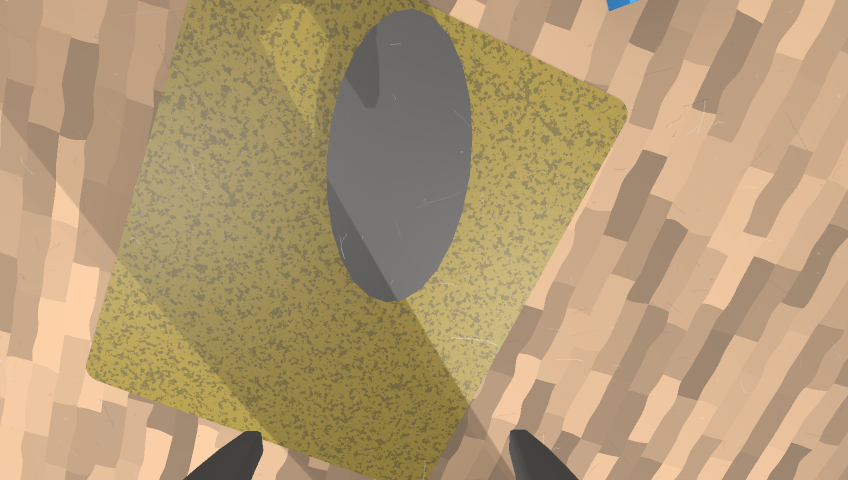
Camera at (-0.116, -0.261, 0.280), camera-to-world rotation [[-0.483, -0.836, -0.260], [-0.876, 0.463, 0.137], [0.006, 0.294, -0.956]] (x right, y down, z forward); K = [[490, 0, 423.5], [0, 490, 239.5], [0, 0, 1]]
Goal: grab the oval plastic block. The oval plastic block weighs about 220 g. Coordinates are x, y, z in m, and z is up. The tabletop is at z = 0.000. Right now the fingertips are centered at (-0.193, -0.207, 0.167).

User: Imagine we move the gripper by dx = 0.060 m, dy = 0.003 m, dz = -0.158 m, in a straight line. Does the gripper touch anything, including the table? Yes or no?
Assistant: Yes

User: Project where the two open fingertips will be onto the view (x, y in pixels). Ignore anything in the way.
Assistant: (284, 167) and (407, 167)

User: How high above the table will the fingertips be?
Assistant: 0.009 m
